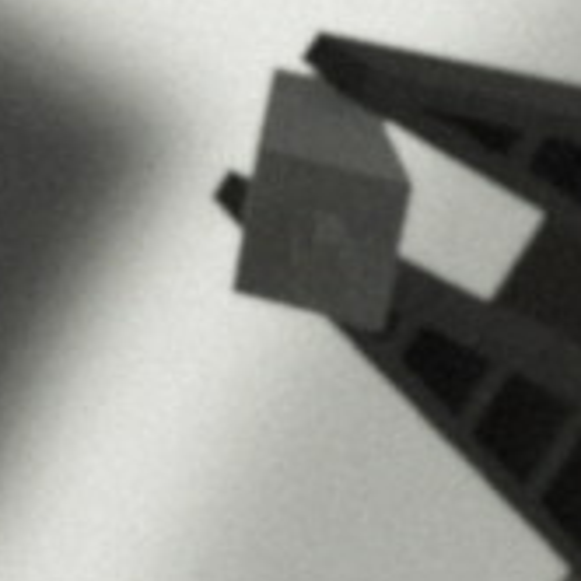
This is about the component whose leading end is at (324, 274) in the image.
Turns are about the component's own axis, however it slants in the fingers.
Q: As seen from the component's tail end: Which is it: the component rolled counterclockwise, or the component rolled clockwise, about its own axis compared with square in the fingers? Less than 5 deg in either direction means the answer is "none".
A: clockwise
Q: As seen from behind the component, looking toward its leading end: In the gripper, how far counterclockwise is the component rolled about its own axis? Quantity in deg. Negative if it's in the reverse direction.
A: -20
